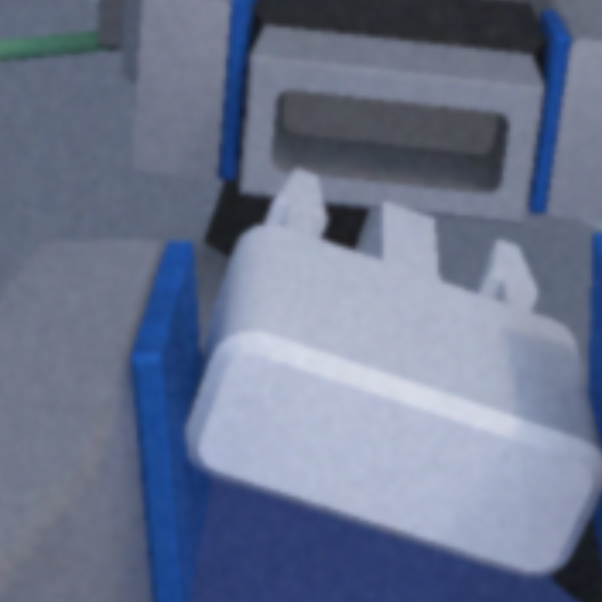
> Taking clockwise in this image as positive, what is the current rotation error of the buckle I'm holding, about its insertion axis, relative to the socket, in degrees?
+14°

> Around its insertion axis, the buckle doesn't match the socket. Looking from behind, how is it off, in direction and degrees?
Clockwise by 14°

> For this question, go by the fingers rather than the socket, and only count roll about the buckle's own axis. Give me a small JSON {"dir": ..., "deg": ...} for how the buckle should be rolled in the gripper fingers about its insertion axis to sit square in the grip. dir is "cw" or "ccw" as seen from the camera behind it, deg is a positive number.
{"dir": "ccw", "deg": 22}

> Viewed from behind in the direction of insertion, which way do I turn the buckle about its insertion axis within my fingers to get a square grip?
Anticlockwise

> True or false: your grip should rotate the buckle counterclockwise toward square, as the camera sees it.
True

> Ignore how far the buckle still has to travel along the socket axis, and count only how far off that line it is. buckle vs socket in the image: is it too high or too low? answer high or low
low

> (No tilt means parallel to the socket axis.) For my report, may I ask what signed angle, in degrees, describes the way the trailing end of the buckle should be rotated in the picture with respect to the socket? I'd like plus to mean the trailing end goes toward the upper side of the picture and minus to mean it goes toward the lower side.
+5°
